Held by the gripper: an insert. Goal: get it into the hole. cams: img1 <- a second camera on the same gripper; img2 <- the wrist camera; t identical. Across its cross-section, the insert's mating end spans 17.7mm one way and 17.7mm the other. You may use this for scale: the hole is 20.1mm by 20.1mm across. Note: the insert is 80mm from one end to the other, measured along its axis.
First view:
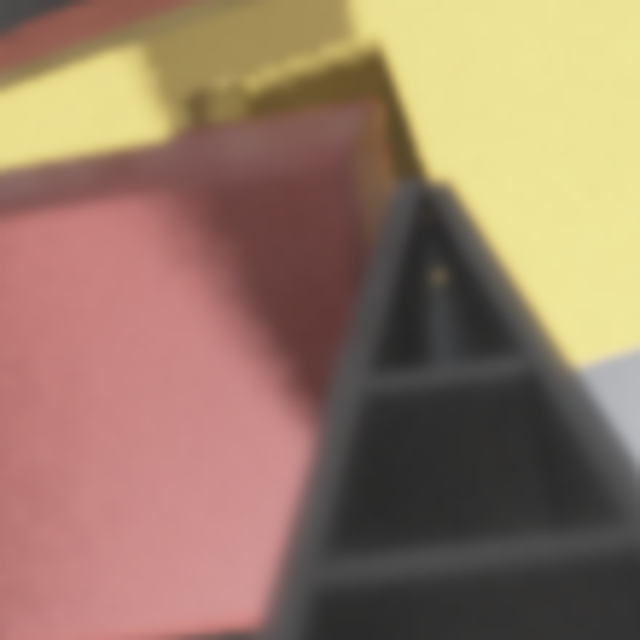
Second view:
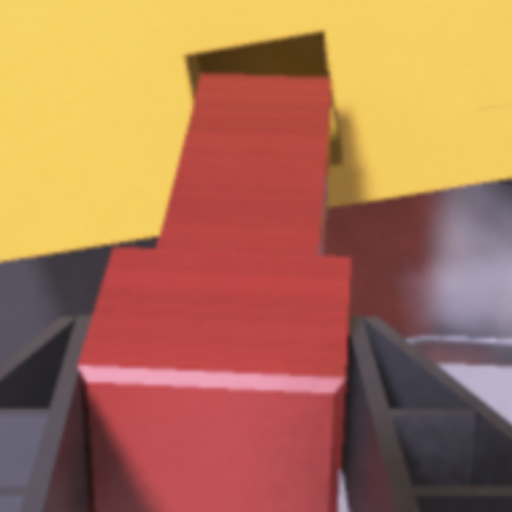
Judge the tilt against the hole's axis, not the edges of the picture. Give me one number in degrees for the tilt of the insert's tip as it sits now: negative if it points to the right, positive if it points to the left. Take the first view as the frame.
+5°
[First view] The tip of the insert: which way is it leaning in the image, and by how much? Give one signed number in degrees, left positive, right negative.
5°
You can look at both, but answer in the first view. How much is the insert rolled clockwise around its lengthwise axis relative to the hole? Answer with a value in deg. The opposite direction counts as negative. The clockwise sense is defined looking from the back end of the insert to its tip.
10
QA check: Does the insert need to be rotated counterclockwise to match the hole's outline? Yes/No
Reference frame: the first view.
Yes
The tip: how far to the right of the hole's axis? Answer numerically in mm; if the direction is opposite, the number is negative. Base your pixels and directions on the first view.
0
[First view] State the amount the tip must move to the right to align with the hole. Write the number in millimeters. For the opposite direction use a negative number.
0
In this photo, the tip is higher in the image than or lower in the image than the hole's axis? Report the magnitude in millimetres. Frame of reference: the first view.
Lower, 1 mm
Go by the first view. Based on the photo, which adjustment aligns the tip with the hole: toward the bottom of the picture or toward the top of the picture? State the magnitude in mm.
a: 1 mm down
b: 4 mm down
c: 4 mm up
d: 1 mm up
d
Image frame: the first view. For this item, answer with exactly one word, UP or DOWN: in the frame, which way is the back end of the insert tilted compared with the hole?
UP
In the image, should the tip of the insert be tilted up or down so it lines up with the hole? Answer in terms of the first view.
up
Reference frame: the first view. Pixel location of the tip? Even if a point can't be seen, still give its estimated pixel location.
(297, 208)
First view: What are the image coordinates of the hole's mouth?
(314, 164)
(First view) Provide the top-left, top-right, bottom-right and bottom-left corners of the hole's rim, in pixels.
(181, 99), (378, 31), (448, 230), (254, 293)
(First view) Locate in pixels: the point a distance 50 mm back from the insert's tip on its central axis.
(226, 310)
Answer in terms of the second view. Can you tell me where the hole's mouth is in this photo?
(265, 111)
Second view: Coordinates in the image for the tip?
(266, 133)
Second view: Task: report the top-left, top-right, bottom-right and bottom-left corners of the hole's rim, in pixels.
(184, 56), (324, 31), (343, 164), (209, 186)
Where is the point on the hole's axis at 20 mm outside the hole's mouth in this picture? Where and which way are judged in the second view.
(269, 160)
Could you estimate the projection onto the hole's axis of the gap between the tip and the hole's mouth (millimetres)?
13 mm
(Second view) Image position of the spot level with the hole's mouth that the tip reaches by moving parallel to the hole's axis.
(263, 102)
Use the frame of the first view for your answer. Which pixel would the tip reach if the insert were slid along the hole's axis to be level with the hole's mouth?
(319, 177)
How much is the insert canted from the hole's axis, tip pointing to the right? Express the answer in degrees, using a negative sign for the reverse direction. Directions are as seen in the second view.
6
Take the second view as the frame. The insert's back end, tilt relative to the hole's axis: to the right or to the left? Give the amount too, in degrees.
Left, 6°
